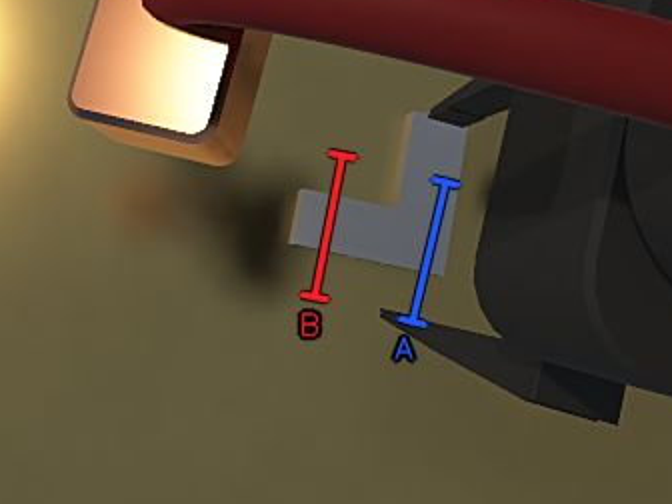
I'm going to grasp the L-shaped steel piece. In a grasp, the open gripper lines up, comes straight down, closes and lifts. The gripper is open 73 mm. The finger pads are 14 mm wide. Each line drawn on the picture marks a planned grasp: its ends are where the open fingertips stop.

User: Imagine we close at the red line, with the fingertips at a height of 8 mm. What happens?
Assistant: It's held firmly, and lifts cleanly.
